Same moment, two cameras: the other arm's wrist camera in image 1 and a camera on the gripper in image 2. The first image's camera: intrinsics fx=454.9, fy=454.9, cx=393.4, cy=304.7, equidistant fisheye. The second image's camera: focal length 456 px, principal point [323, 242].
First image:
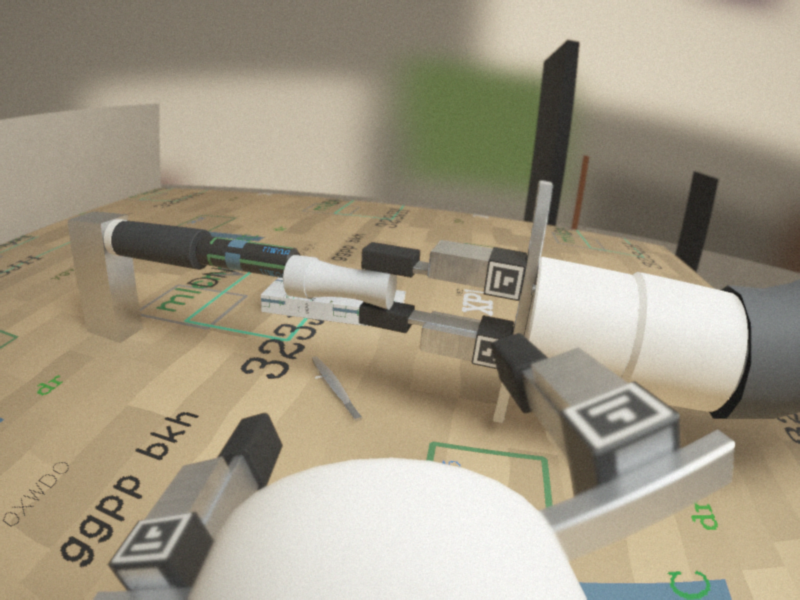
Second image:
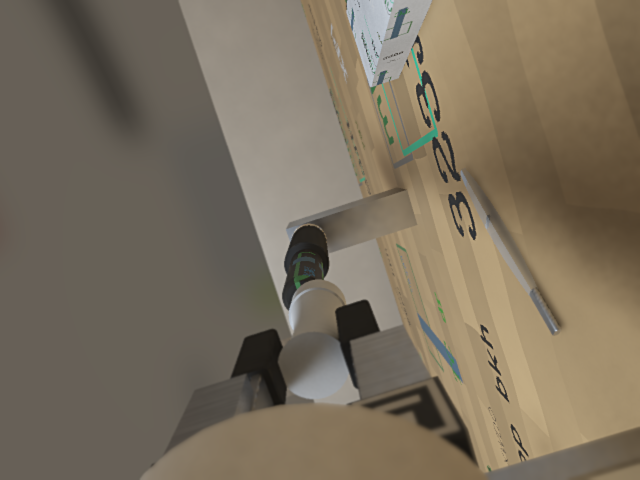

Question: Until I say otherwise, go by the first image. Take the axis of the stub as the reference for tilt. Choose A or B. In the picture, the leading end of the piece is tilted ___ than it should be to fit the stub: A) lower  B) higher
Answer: A
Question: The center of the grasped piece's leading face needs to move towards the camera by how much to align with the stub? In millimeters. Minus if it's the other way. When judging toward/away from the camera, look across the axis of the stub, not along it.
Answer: -3
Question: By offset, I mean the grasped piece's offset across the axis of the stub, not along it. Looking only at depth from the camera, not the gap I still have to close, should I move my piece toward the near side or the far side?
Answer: Toward the far side.
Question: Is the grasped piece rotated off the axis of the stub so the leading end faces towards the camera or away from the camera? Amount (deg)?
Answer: 1° away
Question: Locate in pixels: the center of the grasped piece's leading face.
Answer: [292, 275]
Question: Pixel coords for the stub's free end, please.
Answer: [295, 264]
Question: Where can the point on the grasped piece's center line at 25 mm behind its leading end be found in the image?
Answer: [335, 281]
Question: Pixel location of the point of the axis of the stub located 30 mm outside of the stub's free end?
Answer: [347, 272]
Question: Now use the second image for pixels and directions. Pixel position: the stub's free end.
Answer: [303, 297]
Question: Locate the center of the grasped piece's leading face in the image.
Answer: [318, 305]
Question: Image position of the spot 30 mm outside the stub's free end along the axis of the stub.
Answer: [300, 322]
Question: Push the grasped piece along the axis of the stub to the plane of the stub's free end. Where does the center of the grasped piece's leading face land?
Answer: [318, 305]
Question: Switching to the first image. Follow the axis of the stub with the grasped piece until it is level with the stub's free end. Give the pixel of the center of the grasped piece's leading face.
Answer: [291, 275]
